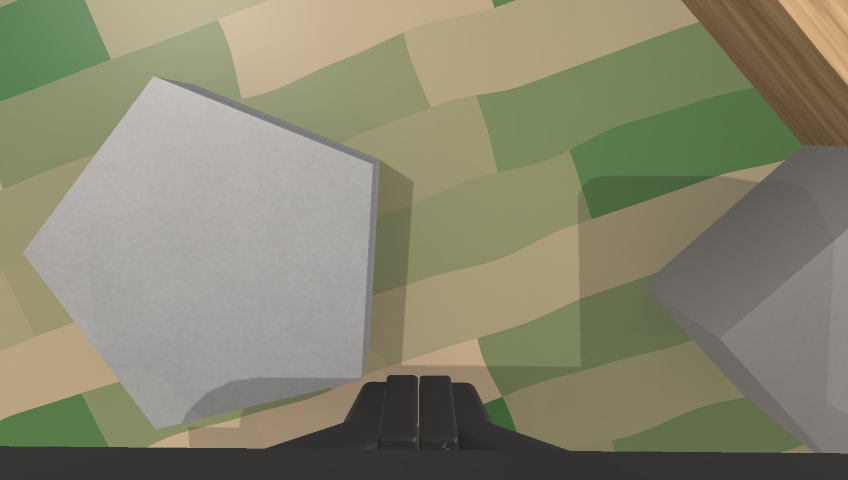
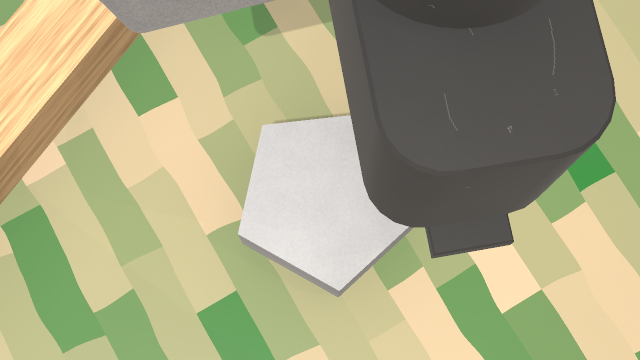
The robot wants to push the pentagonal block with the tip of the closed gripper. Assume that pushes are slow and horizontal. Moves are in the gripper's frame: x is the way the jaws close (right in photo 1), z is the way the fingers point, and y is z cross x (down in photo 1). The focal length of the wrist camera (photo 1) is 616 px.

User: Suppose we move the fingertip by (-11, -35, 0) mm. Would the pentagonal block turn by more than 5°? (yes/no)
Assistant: yes
